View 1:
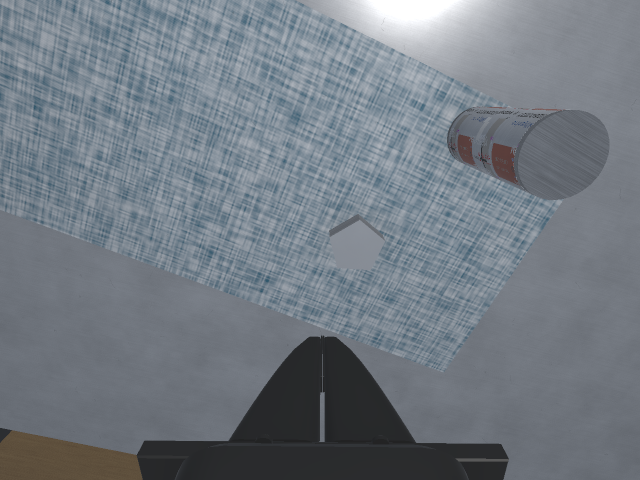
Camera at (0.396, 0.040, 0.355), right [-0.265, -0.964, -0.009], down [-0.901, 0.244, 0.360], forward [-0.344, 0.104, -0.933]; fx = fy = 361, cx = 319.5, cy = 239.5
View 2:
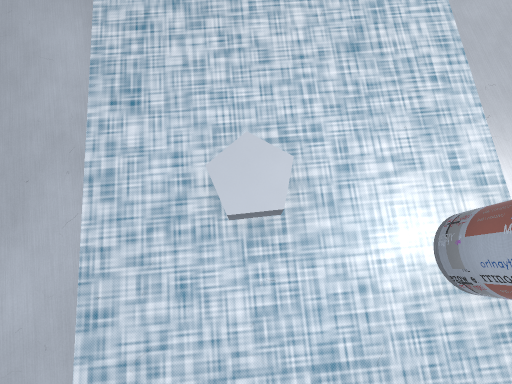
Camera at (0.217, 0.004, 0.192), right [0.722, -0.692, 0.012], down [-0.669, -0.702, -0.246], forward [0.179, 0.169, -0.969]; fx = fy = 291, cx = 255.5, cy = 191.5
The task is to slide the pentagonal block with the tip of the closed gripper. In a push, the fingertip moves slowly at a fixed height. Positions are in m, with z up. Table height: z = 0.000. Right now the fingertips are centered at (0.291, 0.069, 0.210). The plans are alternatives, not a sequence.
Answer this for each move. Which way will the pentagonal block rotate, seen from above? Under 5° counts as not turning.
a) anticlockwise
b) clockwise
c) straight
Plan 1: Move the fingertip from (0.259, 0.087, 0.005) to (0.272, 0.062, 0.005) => b
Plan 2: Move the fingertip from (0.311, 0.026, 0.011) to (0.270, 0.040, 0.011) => c
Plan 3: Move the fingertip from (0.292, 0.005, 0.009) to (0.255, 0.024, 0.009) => b
